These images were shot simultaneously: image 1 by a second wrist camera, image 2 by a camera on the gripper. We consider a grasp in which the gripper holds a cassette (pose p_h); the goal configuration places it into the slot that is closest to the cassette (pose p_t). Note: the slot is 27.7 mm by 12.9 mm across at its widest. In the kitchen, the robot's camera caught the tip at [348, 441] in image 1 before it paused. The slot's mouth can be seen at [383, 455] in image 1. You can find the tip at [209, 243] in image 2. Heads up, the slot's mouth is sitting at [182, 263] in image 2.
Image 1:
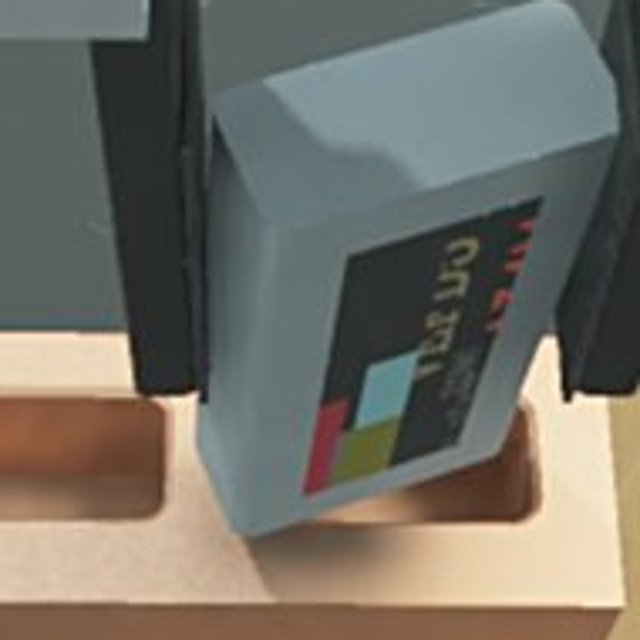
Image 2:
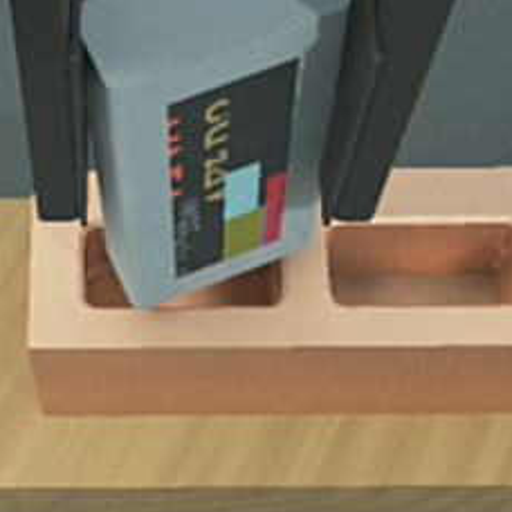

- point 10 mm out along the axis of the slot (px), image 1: [392, 401]
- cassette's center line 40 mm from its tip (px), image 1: [408, 173]
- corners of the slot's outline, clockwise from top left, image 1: [234, 393], [528, 396], [536, 519], [234, 516]
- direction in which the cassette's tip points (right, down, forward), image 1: [-0.06, 0.38, 0.92]
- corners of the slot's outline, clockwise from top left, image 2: [83, 223], [280, 221], [284, 303], [82, 305]
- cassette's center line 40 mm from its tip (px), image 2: [210, 51]
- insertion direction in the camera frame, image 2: [0.02, 0.40, 0.92]
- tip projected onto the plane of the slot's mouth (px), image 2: [208, 257]
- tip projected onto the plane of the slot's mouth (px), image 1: [345, 463]
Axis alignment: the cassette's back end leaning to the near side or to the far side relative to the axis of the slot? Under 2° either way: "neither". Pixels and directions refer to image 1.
neither
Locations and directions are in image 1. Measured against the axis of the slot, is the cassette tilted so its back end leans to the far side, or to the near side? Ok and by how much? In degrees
near side, 1°
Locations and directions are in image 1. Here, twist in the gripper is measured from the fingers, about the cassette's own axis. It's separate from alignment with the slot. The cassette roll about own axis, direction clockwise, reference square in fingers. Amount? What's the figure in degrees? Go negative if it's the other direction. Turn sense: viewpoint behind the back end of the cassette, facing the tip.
-22
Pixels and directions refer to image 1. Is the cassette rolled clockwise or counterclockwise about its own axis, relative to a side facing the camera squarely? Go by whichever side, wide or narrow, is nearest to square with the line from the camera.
counterclockwise
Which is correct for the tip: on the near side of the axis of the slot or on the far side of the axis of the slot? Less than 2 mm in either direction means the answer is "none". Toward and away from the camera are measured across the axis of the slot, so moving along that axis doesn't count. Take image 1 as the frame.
none
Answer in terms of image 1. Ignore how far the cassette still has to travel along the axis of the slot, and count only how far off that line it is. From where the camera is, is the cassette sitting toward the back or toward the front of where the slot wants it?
front
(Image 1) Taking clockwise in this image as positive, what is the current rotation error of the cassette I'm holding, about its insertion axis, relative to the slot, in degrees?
-22°
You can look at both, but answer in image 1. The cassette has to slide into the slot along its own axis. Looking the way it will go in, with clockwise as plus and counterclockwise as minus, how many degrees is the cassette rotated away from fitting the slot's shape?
-22°
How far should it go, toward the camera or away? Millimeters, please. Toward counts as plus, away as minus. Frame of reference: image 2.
+1.2 mm
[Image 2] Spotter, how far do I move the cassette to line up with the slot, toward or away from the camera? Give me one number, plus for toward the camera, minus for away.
+1.2 mm
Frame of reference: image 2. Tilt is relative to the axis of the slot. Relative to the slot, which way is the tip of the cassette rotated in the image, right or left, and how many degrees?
Right, 3 degrees
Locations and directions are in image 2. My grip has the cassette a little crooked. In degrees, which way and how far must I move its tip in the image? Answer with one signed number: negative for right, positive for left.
3°
